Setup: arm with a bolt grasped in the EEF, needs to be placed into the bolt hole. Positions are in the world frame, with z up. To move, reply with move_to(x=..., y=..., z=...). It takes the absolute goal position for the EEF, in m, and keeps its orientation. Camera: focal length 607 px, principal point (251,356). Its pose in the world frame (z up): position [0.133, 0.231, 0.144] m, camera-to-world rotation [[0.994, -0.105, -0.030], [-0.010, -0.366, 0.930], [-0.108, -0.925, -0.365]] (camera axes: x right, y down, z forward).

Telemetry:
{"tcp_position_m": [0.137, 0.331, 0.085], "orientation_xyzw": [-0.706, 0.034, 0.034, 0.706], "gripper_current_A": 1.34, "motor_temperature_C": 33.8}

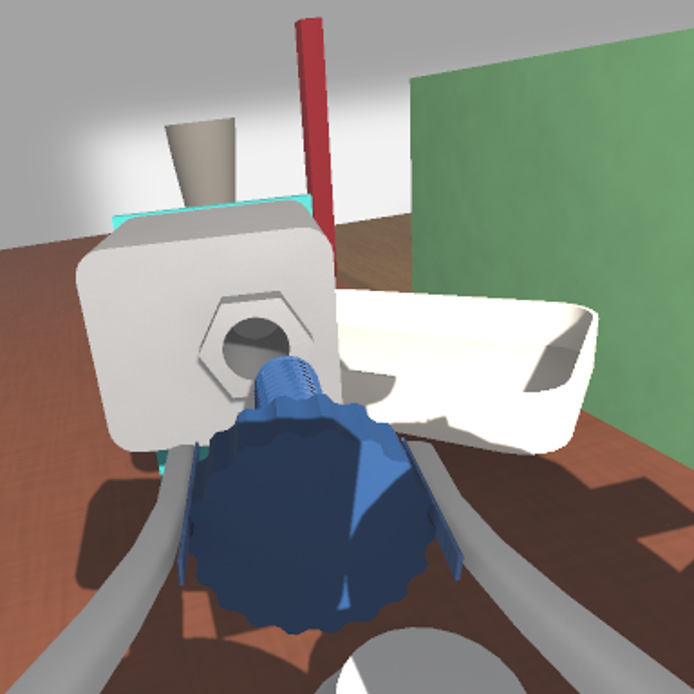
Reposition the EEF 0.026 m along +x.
move_to(x=0.163, y=0.331, z=0.085)
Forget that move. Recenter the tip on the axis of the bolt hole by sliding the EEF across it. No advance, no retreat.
move_to(x=0.130, y=0.331, z=0.091)
